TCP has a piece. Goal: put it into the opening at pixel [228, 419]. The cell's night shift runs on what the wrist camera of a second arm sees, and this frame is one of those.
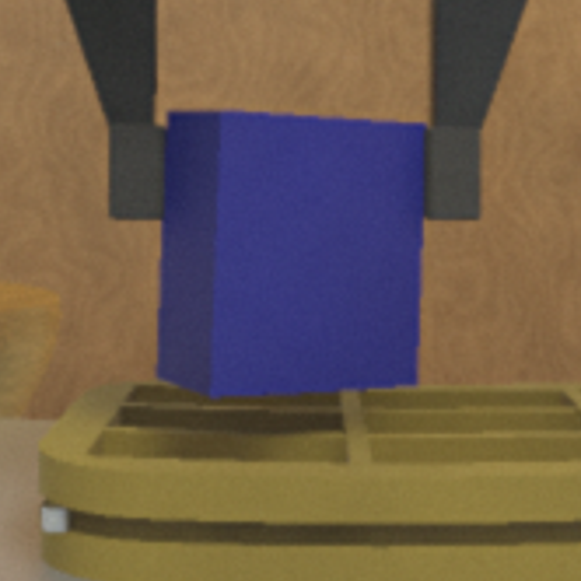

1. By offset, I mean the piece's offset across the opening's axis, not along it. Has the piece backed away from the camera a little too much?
No
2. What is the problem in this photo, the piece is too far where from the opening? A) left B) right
B
